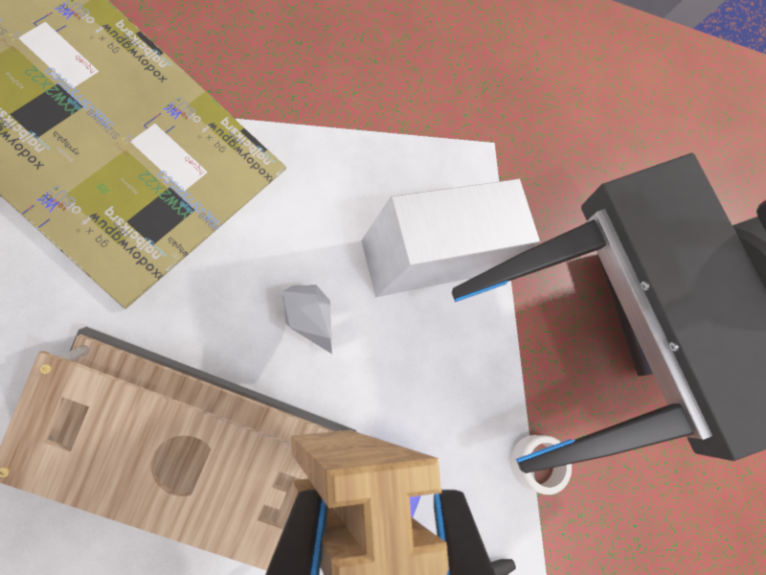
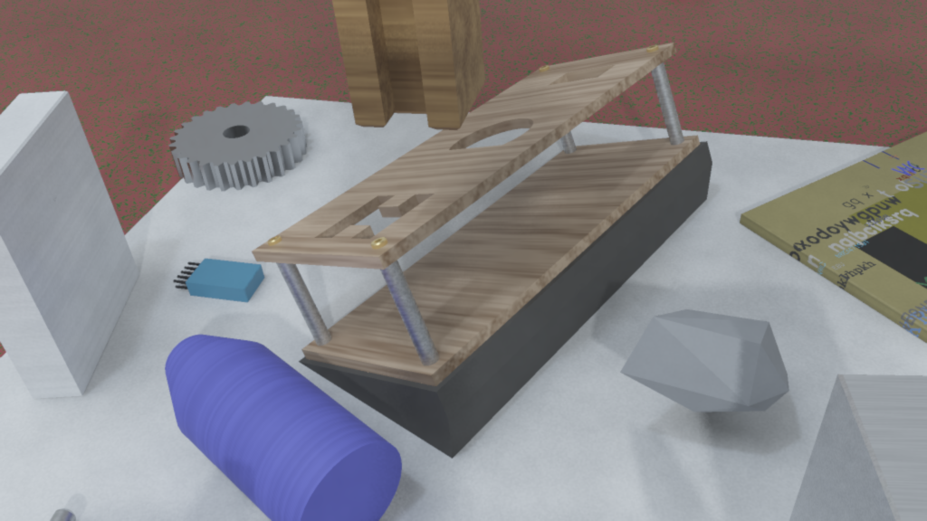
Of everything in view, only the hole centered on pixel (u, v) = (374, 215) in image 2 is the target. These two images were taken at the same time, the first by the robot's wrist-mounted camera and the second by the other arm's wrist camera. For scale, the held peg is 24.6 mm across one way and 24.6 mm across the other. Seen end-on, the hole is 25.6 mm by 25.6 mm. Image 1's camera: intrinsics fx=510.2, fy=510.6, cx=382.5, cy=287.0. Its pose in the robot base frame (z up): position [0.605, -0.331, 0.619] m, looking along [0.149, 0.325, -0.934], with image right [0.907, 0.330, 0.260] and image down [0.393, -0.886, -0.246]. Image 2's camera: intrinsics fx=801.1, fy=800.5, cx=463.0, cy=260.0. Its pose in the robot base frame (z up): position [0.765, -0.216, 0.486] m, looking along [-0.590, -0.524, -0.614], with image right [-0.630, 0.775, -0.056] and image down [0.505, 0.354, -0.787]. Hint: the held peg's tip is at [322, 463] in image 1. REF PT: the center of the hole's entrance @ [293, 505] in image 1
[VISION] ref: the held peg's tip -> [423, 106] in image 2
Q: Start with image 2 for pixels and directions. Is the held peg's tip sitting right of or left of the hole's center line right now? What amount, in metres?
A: Right, 0.0222 m

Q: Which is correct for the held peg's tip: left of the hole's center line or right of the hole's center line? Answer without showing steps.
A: Right

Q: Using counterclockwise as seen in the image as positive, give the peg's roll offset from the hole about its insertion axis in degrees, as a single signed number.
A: 25

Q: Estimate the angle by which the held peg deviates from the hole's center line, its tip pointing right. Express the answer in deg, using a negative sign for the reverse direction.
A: -12

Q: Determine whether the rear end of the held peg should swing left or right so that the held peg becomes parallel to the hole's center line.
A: Left

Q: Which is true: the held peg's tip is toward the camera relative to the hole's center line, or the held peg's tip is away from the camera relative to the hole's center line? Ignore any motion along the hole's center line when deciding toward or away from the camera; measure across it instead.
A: Toward

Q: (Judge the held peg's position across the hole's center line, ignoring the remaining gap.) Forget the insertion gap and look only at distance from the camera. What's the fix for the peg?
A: Move it away from the camera.

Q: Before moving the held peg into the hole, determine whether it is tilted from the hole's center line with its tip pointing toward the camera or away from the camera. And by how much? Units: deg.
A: Away, 16°

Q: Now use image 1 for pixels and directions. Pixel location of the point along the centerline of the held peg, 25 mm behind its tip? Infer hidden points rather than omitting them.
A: [331, 471]

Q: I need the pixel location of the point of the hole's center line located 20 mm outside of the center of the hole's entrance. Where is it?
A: [291, 529]

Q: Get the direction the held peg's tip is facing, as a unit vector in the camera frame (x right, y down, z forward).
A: [-0.24, 0.21, 0.95]

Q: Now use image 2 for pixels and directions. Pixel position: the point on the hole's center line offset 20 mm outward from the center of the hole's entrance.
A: [345, 150]

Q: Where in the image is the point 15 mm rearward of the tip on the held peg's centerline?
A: [415, 45]

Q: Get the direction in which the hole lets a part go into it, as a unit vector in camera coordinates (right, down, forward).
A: [0.34, 0.86, 0.37]

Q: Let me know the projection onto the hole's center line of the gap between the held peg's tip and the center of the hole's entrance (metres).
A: 0.0282 m

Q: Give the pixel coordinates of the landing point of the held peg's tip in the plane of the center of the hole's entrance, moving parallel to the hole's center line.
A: [464, 212]

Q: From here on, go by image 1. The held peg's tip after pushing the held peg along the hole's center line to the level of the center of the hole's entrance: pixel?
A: [322, 436]
